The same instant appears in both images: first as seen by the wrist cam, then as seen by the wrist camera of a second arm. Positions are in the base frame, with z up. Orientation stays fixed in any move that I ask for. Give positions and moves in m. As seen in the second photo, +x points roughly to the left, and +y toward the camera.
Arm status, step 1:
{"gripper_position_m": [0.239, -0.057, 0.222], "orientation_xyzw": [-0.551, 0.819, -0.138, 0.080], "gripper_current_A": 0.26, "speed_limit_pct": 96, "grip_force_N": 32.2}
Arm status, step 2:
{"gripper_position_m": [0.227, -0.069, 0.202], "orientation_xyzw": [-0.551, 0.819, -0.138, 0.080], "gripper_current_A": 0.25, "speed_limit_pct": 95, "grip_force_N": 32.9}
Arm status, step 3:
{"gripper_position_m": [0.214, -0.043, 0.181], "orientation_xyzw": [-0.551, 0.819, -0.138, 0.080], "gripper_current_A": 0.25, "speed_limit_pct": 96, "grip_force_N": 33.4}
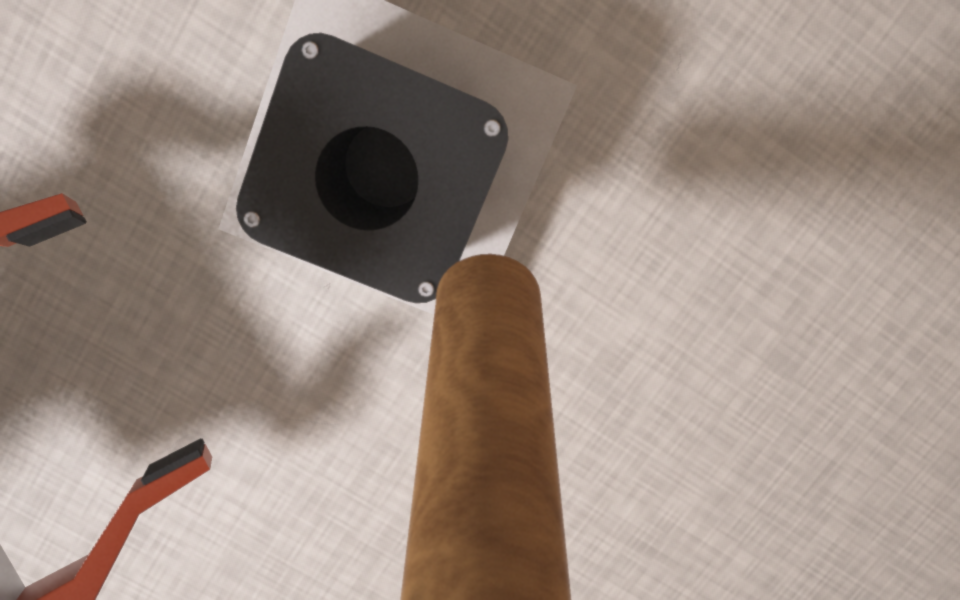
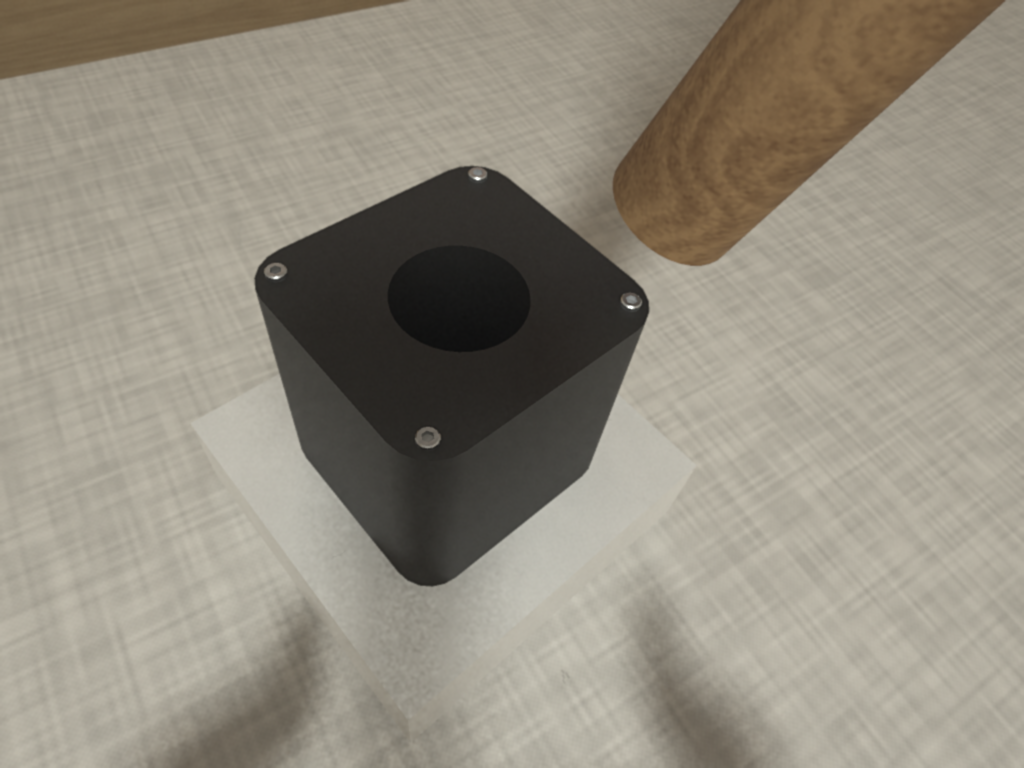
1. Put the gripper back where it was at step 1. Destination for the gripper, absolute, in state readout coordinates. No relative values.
[0.239, -0.057, 0.222]
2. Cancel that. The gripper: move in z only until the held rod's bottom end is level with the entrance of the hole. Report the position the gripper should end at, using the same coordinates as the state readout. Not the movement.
[0.214, -0.043, 0.169]
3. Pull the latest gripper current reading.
0.25 A
